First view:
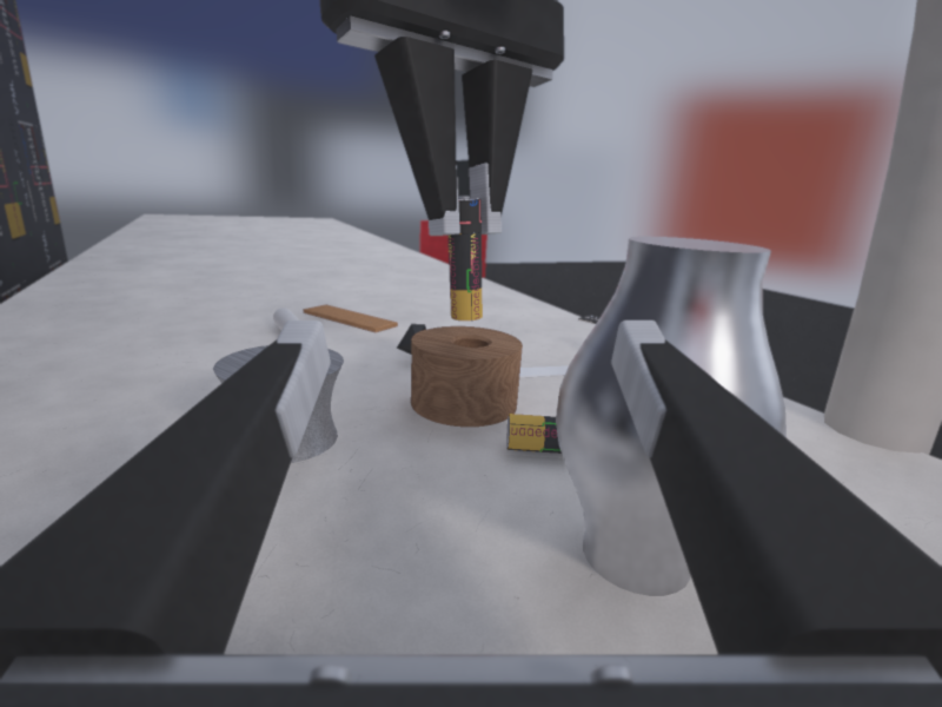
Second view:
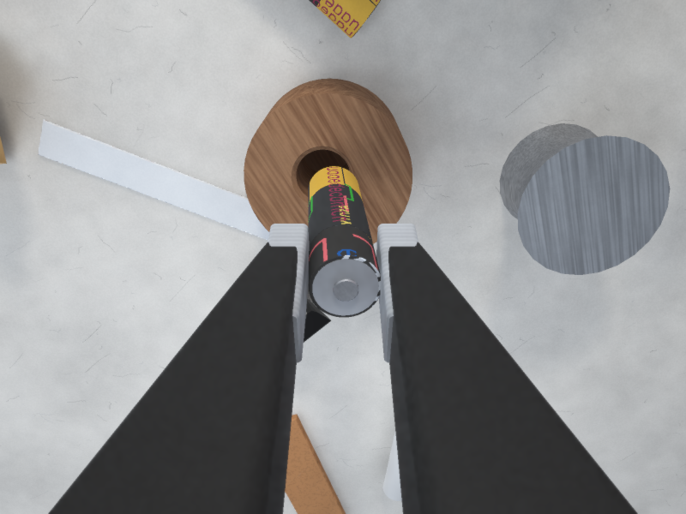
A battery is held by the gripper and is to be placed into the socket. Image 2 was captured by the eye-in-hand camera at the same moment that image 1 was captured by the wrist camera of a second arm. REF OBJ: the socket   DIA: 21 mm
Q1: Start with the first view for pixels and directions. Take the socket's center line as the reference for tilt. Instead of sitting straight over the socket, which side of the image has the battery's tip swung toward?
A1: Right

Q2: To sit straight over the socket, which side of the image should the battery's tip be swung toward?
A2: Left

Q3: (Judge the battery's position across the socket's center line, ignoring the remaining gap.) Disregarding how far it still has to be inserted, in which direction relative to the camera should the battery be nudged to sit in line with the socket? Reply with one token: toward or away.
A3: away

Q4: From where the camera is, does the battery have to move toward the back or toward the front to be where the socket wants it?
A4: back
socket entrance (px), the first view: (471,341)
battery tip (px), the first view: (466,317)
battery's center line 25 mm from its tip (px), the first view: (465,274)
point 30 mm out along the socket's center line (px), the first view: (474,290)
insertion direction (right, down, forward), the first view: [-0.05, 0.95, 0.32]
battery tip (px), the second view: (333,190)
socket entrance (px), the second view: (323,177)
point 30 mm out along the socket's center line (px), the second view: (319,205)
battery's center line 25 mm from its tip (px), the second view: (337,219)
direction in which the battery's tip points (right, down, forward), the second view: [-0.06, -0.49, 0.87]
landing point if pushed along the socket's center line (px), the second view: (334,177)
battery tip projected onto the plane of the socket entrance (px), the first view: (465,342)

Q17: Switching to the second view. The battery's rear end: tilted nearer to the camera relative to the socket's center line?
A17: no
